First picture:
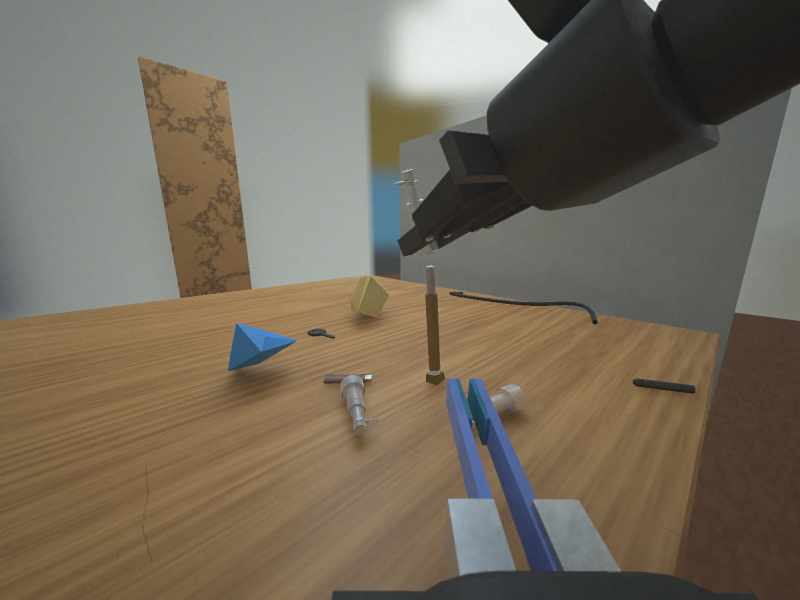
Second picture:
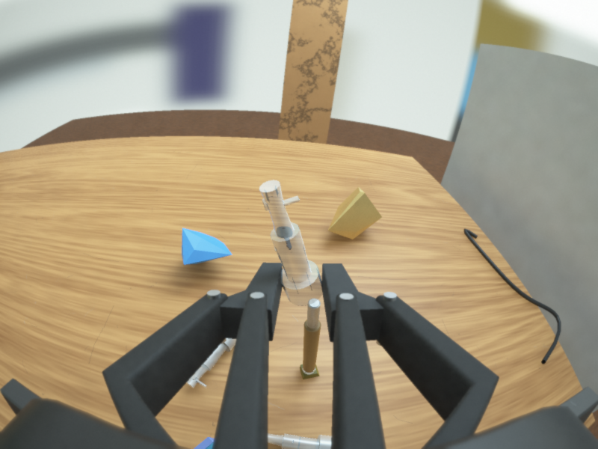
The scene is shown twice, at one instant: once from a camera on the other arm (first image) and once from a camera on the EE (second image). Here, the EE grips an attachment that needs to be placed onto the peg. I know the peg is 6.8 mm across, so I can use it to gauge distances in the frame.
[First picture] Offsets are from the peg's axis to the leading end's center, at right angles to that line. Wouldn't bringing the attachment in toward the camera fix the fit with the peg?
No

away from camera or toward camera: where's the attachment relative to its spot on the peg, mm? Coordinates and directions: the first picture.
toward camera, 5.0 mm

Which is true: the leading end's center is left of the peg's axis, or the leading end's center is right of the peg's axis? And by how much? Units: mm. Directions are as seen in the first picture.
2.2 mm left

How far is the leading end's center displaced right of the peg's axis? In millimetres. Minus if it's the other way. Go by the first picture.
-2.2

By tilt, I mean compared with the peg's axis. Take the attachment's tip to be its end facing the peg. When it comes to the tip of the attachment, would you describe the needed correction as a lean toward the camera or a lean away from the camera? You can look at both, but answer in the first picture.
Toward

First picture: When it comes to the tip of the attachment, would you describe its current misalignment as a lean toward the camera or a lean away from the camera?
Away

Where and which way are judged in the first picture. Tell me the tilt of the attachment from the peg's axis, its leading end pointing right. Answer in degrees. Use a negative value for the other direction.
10

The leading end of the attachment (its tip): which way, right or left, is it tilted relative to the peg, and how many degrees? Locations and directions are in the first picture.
Right, 10°

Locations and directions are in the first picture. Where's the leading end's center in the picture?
(426,251)

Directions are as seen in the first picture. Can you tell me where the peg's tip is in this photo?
(430,266)

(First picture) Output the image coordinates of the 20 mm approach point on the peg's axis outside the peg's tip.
(428,240)

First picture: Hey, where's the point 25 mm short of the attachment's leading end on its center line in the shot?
(418,219)

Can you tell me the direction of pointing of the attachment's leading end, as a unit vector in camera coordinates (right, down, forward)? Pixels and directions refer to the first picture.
[0.26, 0.87, 0.43]

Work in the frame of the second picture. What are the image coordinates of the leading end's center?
(304,291)

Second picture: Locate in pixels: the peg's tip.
(314,302)

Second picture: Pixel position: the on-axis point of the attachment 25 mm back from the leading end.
(292,254)

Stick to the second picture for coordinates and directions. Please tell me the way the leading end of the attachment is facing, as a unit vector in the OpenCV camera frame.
[0.23, 0.79, 0.58]

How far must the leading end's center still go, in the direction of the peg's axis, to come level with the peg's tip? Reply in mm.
12.6 mm

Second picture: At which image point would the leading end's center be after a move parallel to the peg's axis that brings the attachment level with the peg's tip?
(304,305)

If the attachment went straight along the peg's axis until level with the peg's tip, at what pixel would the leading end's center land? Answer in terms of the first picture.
(427,268)
